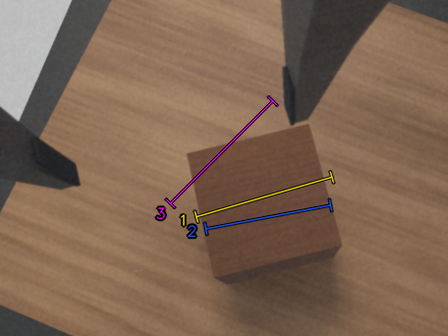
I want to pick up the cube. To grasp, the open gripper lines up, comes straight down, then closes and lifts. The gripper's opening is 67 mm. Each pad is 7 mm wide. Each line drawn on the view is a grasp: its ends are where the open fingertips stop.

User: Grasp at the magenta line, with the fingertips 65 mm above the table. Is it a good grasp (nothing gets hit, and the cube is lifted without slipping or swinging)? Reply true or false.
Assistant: false
